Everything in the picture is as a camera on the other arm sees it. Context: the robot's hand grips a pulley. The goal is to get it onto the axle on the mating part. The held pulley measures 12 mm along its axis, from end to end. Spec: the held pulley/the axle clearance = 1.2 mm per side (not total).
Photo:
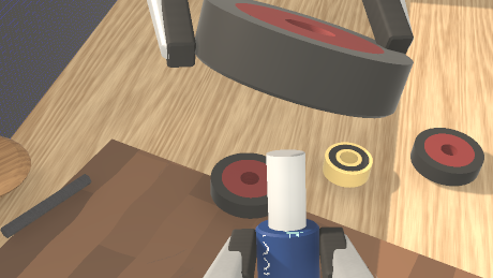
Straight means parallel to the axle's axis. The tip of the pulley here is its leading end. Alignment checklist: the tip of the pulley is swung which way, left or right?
left

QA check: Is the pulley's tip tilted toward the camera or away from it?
The tip is tilted 7° away from the camera.

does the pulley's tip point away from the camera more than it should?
yes

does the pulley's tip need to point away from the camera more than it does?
no

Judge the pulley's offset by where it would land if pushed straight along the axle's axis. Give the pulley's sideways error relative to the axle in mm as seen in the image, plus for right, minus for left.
+2.5 mm

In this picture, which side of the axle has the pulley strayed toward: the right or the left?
It has strayed toward the right.
